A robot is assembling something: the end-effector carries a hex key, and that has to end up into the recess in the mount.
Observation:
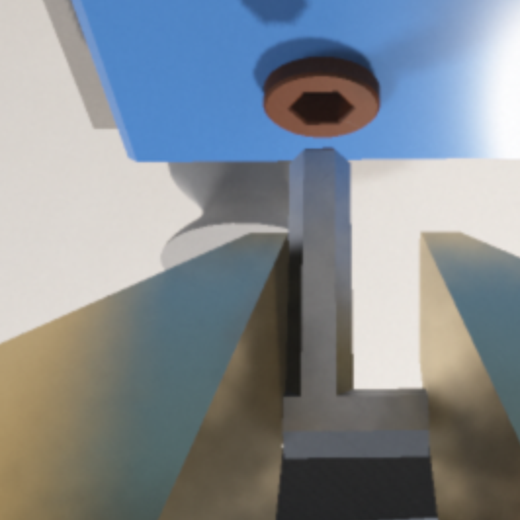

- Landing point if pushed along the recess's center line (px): (320, 108)
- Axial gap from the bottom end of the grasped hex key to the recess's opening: 0.0076 m
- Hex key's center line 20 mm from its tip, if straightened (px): (319, 311)
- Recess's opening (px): (321, 108)
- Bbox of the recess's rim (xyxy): [291, 92, 351, 123]
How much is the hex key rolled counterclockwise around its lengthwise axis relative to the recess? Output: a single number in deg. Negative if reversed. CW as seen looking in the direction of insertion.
0
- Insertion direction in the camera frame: [0.00, -0.86, 0.51]
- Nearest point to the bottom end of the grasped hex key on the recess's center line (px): (321, 160)
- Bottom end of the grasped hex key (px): (320, 159)
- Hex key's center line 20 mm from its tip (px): (319, 311)
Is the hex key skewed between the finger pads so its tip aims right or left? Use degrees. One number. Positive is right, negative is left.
0
